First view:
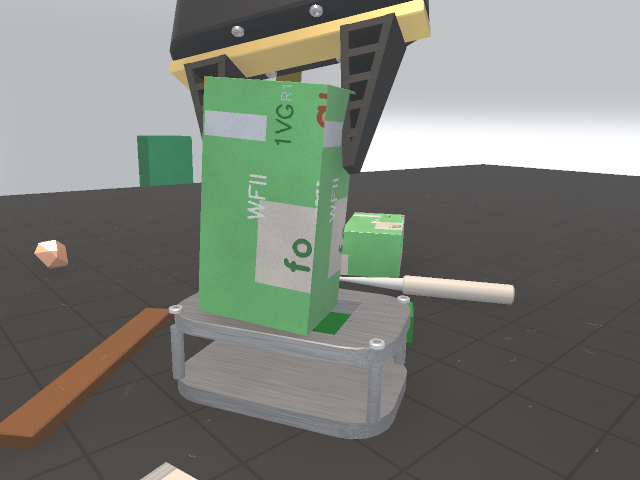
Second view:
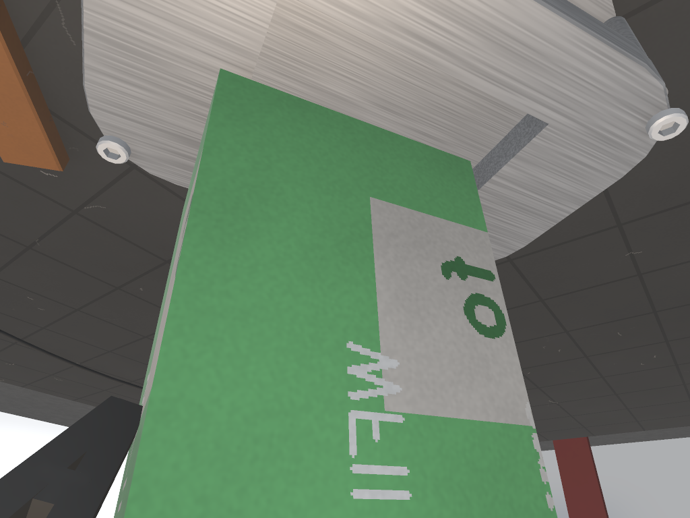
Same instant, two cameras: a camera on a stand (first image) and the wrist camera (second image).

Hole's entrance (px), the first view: [294, 308]
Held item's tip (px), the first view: [270, 307]
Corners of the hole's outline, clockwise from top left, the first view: [221, 315], [263, 288], [361, 302], [334, 334]
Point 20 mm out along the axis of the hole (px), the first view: [295, 263]
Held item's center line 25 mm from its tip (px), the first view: [274, 248]
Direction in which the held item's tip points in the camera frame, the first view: [-0.08, 0.97, 0.24]
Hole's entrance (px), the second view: [372, 149]
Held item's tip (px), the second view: [319, 185]
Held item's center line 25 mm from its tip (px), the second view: [317, 299]
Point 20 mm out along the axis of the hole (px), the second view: [372, 235]
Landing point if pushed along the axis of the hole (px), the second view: [320, 173]
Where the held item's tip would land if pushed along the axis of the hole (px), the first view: [270, 314]
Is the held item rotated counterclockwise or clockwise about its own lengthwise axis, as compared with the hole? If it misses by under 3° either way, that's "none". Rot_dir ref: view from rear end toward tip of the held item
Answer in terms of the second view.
none
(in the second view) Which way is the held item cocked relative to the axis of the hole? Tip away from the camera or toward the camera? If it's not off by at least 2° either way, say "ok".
ok
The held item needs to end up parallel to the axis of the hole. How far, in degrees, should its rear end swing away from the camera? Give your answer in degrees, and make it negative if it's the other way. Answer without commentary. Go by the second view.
-1.2
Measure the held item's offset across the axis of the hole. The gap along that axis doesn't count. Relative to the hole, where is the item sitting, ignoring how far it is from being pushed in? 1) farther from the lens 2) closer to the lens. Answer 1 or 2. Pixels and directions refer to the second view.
1
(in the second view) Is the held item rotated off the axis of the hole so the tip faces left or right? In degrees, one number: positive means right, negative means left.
-3.5
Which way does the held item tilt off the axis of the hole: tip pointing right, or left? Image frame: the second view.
Left
